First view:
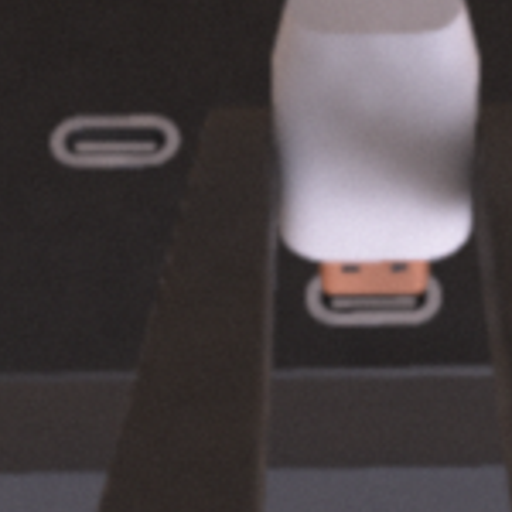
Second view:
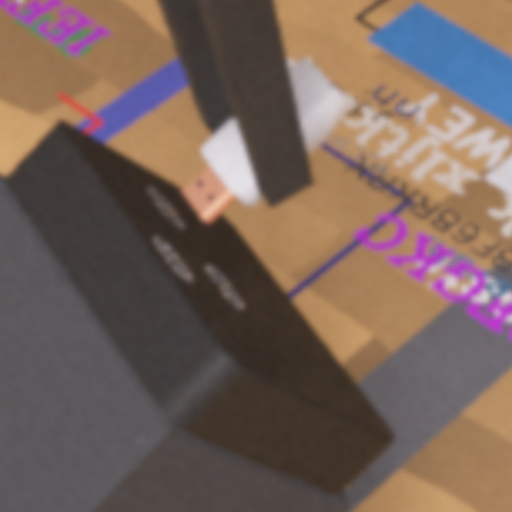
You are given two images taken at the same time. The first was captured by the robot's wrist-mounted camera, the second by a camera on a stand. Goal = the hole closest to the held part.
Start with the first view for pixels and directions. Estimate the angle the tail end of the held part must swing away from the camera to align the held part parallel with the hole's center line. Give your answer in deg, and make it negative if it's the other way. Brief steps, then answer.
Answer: If it were straight, the held part would be seen about 34° from end-on
It's seen about 38° from end-on
Its tail end leans 38 - 34 = 4° away from the camera, so its tip points towards the camera
Answer: -4
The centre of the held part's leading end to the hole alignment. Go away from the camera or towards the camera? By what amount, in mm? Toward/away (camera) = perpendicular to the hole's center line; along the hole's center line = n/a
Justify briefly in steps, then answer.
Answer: The first view: tip at (374, 282), hole at (373, 296)
The second view: tip at (194, 207), hole at (172, 259)
Let g be the gap along the axis, d the offset away from the first view's camera, and s the offset to the right in the first view
s ≈ 0.1 mm
In the first view it looks 1.1 mm out along the axis: 0.55 g + 0.83 d = 1.1
In the second view it looks 8.8 mm out along the axis: 0.97 g + 0.17 d - 0.14 s = 8.8
Solving: g = 10.0 mm, d = -5.3 mm
Answer: 5.3 mm away
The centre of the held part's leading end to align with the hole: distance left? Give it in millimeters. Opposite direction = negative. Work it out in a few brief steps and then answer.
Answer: Tip at (374, 282), hole at (373, 296)
Gap along the axis ≈ 9.9 mm
Pushed straight in, it lands at (374, 353)
Its miss has a component of 0.6 px right
Scale that way ≈ 12.46 px/mm
Offset = 0.6 / 12.46 = 0.0 mm
Answer: 0.0
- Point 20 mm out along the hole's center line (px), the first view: (374, 146)
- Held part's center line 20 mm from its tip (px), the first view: (375, 104)
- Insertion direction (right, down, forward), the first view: [0.00, 0.71, 0.71]
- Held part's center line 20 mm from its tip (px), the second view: (282, 124)
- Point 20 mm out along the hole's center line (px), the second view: (254, 175)
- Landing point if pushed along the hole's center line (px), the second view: (154, 249)
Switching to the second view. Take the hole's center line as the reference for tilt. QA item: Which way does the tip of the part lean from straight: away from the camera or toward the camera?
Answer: The tip leans 3° toward the camera.
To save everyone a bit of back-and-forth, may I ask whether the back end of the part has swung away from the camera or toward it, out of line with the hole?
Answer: Away
